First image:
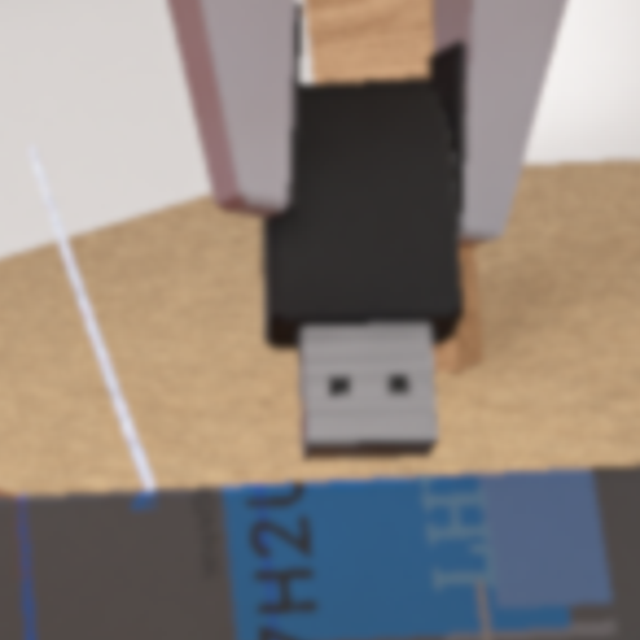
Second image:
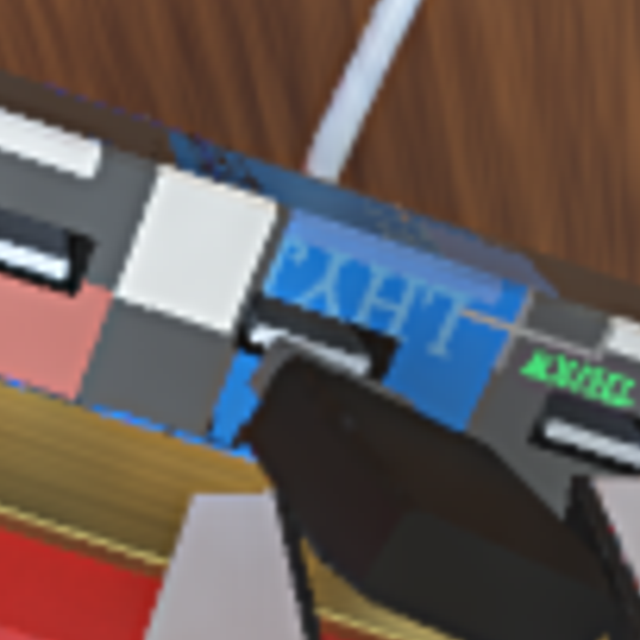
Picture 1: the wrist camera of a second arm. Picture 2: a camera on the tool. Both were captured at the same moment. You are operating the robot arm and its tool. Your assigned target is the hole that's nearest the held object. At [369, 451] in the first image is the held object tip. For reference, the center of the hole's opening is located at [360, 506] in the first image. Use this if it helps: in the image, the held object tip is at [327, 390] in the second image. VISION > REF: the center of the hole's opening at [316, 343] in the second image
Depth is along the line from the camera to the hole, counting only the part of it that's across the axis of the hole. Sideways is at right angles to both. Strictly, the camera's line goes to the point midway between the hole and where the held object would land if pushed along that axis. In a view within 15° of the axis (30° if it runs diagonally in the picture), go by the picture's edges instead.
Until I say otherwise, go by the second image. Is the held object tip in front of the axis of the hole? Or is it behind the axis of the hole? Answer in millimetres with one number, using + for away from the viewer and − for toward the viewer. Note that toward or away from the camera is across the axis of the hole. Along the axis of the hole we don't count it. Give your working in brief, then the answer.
The second image: tip at [327, 390], hole at [316, 343]
The first image: tip at [369, 451], hole at [360, 506]
Let g be the gap along the axis, d the offset away from the second image's camera, and s the offset to the right in the second image
s ≈ -0.7 mm
In the second image it looks 3.5 mm out along the axis: 0.36 g + 0.93 d + 0.01 s = 3.5
In the first image it looks 5.0 mm out along the axis: 0.97 g + 0.11 d - 0.2 s = 5.0
Solving: g = 4.8 mm, d = 1.9 mm
Answer: 1.9
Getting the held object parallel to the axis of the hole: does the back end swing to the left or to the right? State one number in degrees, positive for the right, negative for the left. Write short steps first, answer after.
Tip at [327, 390]
30 mm back along its center line: [448, 545]
If it were straight, that would be at [402, 561]
The difference has a component of 48.4 px to the right
At about 16.43 px/mm, that's 48.4 / 16.43 = 2.9 mm
Its back end leans asin(2.9 / 30) = 6° that way, so its tip points to the left
Answer: -6
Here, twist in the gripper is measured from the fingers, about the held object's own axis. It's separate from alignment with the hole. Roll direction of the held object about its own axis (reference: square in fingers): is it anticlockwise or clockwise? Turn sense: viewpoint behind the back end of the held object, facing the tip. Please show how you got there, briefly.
Across its tip, its midline runs from [312, 415] to [341, 364]
Square in the fingers, that would run from [326, 418] to [327, 361]
So it's rolled about 29° clockwise
Answer: clockwise
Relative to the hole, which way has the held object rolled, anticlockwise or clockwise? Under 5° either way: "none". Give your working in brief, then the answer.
Across its tip, its midline runs from [312, 415] to [341, 364]
Matched to the hole, that would run from [316, 416] to [338, 363]
So it's rolled about 8° clockwise
Answer: clockwise
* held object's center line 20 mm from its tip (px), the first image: [358, 258]
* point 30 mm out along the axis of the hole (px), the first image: [326, 212]
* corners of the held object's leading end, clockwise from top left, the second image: [274, 332], [407, 395], [378, 446], [245, 384]
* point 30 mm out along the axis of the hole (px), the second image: [387, 499]
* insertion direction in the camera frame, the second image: [-0.01, -0.42, 0.91]
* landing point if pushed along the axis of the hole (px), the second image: [317, 368]
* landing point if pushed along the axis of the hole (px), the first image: [375, 501]
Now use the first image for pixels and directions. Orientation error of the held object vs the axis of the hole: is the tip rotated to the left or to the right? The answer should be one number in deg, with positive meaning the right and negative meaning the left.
-3
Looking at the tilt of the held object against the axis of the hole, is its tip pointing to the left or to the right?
left
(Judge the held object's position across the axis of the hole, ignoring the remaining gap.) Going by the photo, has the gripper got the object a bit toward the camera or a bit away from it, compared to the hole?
A bit toward the camera, 1.6 mm.
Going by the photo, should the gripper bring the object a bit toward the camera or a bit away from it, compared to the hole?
A bit away from the camera, 1.6 mm.
